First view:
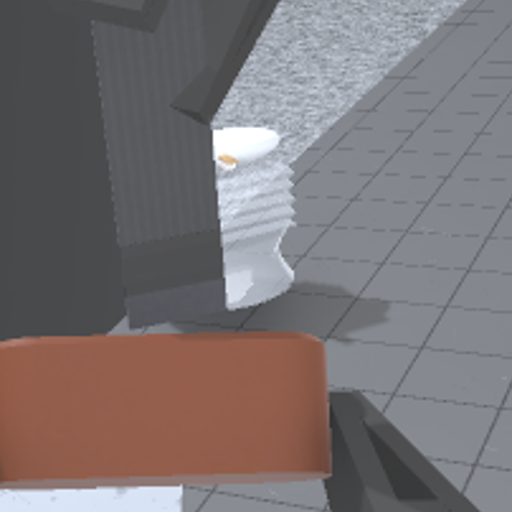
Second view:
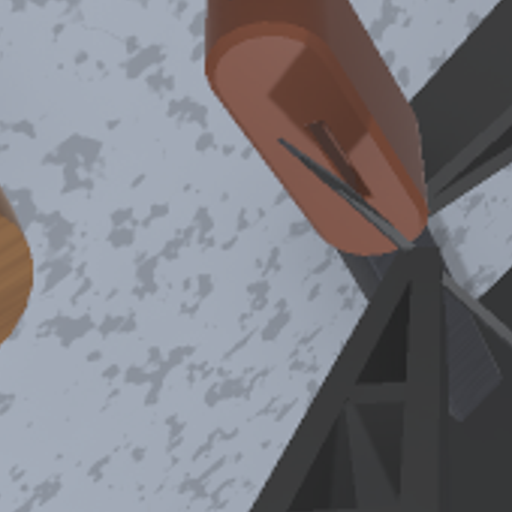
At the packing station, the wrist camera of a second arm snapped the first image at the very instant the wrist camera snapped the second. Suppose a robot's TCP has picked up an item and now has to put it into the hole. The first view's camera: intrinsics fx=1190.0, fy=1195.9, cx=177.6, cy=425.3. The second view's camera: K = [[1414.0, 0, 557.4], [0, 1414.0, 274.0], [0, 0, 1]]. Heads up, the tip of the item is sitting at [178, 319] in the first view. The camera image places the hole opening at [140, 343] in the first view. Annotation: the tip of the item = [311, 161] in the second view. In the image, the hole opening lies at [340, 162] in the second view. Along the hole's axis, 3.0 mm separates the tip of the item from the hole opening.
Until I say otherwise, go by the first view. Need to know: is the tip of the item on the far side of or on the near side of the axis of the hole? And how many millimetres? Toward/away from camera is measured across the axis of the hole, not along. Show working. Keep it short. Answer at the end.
The first view: tip at [178, 319], hole at [140, 343]
The second view: tip at [311, 161], hole at [340, 162]
Let g be the gap along the axis, d the offset away from the first view's camera, and s the offset to the right in the first view
s ≈ 4.6 mm
In the first view it looks 2.6 mm out along the axis: 0.98 g - 0.2 d = 2.6
In the second view it looks -3.2 mm across the axis (right is positive): -0.94 d - 0.34 s = -3.2
Solving: g = 3.0 mm, d = 1.7 mm
=> 1.7 mm to the far side

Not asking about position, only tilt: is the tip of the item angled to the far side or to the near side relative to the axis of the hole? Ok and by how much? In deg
33° to the far side

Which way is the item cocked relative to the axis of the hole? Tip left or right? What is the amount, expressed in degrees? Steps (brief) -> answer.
Tip at [178, 319]
30 mm back along its center line: [151, 55]
If it were straight, that would be at [170, 76]
The difference has a component of 19.2 px left
At about 8.75 px/mm, that's 19.2 / 8.75 = 2.2 mm
Its tail end leans asin(2.2 / 30) = 4° that way, so its tip points right
=> 4° right

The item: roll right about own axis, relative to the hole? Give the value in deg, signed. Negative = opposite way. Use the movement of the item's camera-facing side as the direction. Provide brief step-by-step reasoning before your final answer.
Across its tip, its midline runs from [129, 329] to [226, 309]
Matched to the hole, that would run from [127, 325] to [229, 313]
So it's rolled about 13° right
=> 13

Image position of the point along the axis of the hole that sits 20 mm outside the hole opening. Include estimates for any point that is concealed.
[135, 176]

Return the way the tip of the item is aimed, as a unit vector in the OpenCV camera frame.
[0.10, 0.90, 0.42]

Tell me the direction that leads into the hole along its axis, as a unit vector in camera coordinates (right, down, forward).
[0.03, 0.99, -0.13]

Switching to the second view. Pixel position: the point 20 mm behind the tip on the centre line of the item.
[421, 259]

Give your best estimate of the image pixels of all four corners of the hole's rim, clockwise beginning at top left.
[307, 127], [322, 122], [371, 196], [357, 200]

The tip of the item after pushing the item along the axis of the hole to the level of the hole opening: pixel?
[310, 141]

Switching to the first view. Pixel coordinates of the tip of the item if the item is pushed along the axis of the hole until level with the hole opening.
[179, 344]

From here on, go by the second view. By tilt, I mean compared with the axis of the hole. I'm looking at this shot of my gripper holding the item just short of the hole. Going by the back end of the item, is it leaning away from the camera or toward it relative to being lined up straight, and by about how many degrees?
Toward the camera, 8°

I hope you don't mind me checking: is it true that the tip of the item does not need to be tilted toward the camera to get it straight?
No
